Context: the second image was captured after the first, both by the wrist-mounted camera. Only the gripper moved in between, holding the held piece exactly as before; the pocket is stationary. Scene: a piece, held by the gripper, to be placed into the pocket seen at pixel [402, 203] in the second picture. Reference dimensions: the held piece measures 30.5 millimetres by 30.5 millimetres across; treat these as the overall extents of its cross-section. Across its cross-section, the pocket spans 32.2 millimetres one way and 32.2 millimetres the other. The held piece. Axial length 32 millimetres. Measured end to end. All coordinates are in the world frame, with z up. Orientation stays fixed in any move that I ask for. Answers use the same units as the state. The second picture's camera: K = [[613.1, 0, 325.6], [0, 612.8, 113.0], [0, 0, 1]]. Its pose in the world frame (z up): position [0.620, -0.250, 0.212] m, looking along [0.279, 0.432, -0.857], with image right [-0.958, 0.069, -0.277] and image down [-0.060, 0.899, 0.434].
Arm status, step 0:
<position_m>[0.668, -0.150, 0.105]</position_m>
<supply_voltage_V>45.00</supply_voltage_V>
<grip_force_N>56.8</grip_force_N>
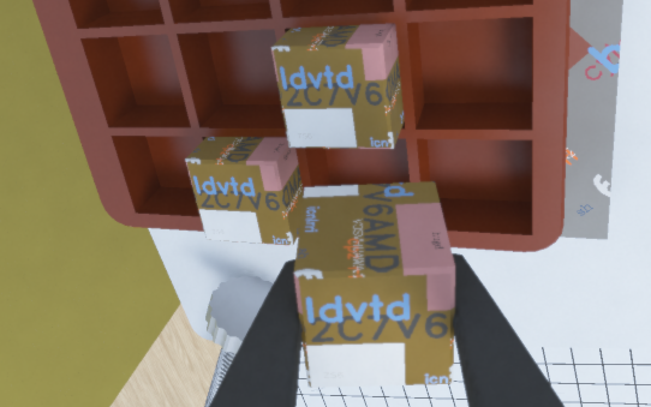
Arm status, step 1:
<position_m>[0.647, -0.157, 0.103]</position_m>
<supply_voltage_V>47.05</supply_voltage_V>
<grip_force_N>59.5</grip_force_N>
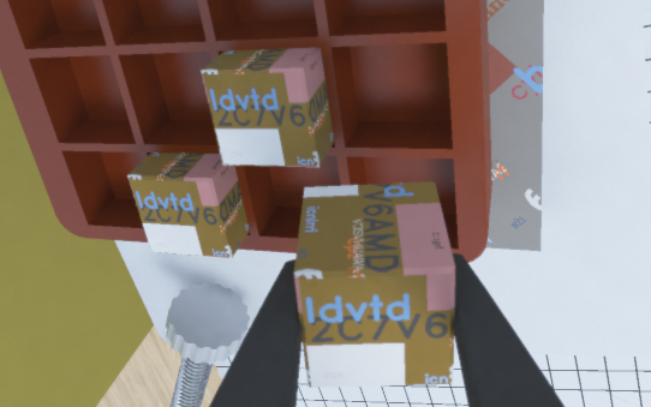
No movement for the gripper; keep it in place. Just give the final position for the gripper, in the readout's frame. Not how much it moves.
[0.647, -0.157, 0.103]

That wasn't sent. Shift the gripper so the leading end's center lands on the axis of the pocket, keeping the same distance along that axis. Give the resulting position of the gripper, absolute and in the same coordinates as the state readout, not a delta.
[0.646, -0.142, 0.103]
